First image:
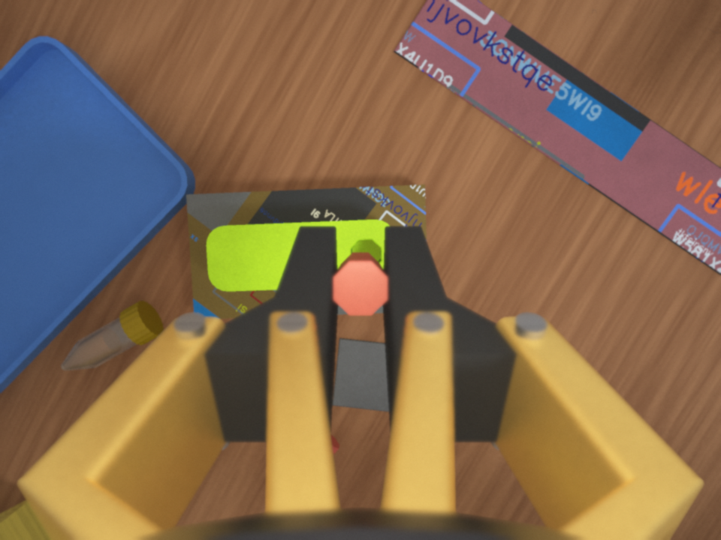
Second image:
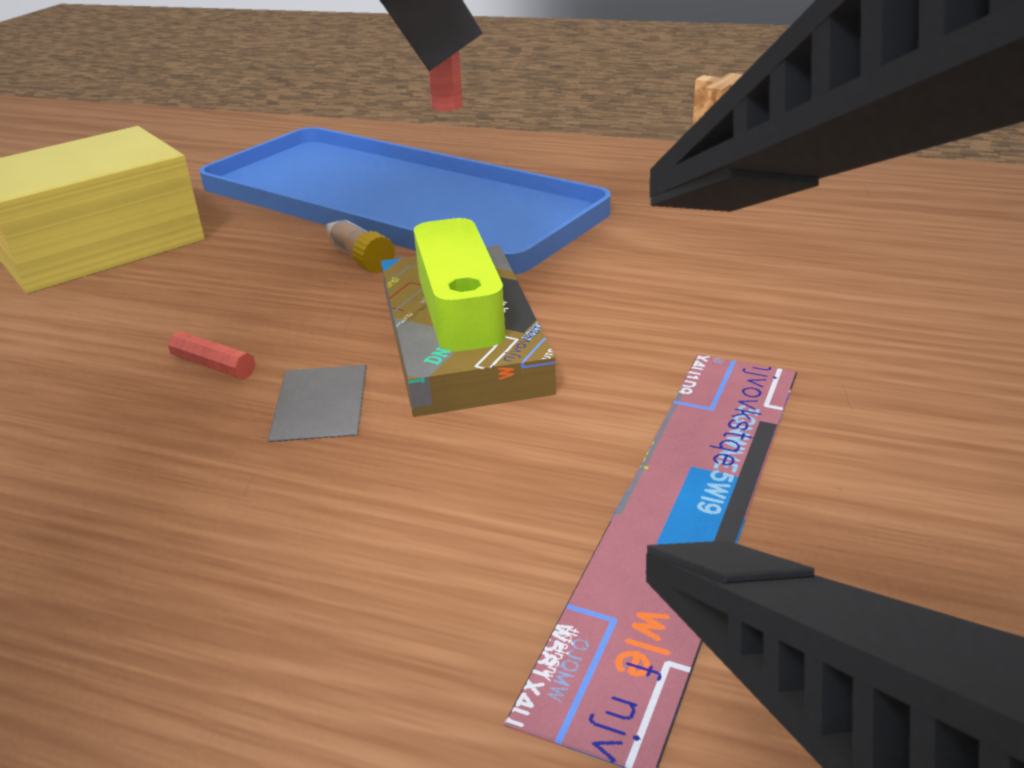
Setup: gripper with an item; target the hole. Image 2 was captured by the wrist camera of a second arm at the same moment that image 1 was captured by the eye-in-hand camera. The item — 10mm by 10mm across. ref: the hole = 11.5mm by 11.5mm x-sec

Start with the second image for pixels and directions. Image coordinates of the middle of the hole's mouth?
(464, 283)

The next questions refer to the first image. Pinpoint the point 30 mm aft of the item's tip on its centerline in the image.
(360, 284)

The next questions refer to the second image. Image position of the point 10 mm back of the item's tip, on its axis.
(444, 75)

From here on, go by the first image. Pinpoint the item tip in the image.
(360, 271)

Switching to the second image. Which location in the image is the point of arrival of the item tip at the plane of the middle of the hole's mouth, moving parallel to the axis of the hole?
(461, 283)

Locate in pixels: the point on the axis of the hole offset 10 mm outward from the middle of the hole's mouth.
(462, 258)

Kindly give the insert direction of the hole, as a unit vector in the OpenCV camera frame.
[0.04, 0.84, 0.54]

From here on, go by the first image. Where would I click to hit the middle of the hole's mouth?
(365, 254)

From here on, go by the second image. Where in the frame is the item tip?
(447, 106)

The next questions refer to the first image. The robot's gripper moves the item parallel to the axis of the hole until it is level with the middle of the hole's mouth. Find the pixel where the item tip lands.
(364, 257)

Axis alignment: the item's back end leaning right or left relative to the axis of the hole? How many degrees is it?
Right, 1.3 deg

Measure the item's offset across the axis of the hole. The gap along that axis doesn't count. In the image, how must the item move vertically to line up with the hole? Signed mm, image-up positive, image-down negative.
+1.0 mm

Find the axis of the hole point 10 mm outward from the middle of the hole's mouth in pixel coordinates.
(365, 256)
